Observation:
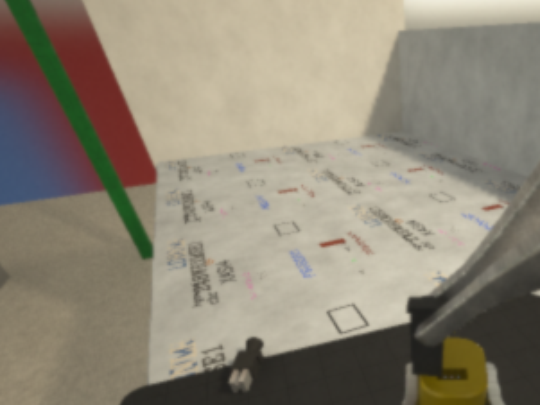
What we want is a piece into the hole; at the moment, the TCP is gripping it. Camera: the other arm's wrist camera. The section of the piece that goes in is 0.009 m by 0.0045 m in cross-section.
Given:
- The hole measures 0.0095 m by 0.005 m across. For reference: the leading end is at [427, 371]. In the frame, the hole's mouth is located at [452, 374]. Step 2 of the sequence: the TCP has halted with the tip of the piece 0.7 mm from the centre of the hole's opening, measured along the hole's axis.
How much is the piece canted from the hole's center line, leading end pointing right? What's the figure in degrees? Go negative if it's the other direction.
0
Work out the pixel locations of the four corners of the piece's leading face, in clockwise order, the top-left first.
[413, 364], [442, 366], [441, 377], [411, 375]
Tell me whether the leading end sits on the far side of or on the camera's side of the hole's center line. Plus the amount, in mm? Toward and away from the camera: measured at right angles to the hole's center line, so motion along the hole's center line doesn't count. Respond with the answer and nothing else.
0 mm
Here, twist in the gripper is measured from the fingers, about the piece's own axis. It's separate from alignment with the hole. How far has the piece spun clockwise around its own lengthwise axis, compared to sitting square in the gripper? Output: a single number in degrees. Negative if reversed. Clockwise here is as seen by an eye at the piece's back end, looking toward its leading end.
5
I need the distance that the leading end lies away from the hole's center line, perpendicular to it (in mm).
7 mm
